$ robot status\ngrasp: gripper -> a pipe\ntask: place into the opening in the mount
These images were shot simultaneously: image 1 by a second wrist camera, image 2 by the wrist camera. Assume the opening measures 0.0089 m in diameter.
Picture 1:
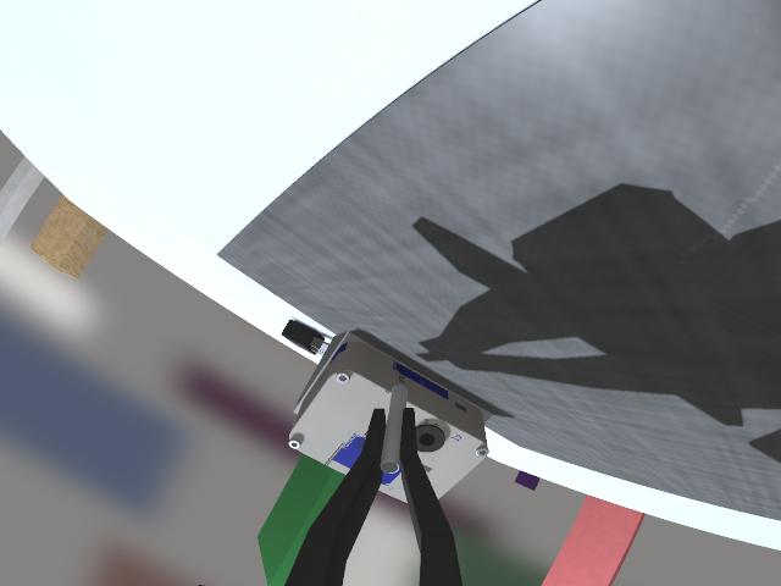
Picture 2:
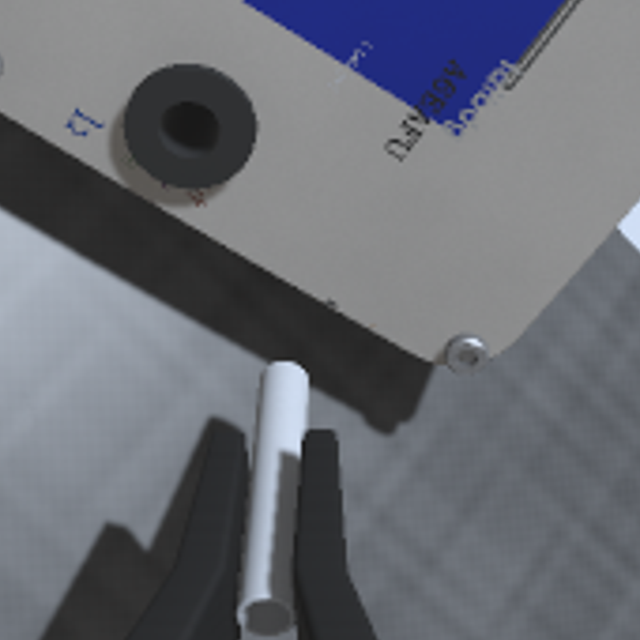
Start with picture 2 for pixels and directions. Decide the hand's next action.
Shift the pipe 20.0 mm left and 34.8 mm closer to the camera. Then push it straight in.
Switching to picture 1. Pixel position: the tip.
(399, 390)
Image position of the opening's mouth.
(427, 439)
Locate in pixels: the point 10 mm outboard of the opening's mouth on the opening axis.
(426, 452)
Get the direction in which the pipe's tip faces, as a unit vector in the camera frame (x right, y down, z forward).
[0.09, -0.40, 0.91]
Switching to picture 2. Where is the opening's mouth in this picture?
(189, 130)
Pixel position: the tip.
(284, 381)
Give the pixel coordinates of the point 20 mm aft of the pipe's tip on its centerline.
(277, 466)
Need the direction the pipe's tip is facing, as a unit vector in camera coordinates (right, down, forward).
[0.05, -0.40, 0.91]
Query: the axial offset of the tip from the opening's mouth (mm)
7.9
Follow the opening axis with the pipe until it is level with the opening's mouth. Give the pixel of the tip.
(287, 351)
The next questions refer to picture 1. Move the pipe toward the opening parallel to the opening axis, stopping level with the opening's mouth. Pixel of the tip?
(400, 381)
